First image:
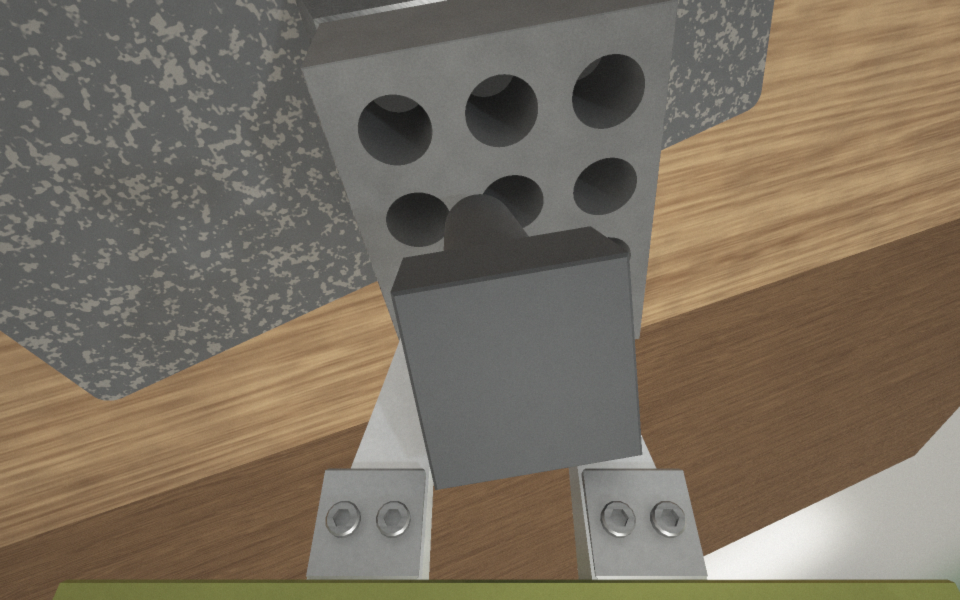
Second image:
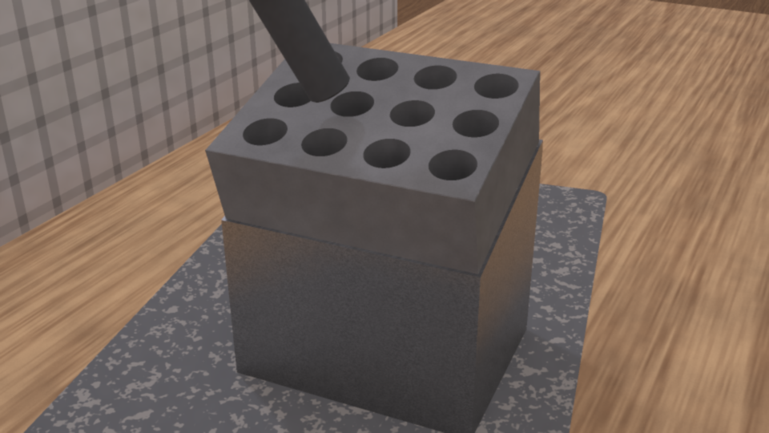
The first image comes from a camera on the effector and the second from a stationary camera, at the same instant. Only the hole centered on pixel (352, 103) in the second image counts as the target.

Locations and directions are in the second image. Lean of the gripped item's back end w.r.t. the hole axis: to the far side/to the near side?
far side
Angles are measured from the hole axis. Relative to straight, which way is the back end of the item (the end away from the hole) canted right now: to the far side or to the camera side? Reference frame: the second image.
Far side
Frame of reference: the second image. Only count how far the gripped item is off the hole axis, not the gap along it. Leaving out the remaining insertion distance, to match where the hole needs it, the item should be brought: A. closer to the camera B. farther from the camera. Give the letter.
B
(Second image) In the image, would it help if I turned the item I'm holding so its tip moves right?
No
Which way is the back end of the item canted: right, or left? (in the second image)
It's canted left.
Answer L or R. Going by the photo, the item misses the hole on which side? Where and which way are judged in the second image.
L
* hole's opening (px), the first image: (511, 204)
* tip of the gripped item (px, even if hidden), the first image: (479, 228)
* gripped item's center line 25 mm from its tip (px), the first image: (483, 242)
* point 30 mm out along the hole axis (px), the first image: (524, 248)
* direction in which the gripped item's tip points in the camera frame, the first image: [-0.06, -0.31, 0.95]
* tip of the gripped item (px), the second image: (331, 90)
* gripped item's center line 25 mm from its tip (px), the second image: (308, 53)
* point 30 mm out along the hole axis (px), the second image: (345, 60)
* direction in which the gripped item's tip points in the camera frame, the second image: [0.47, 0.76, 0.46]
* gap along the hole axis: 1.86 cm
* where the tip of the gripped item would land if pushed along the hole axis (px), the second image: (335, 117)
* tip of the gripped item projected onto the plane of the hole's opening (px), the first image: (474, 202)
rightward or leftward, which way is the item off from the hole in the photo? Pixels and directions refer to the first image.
leftward
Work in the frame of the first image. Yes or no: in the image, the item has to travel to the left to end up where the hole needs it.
No
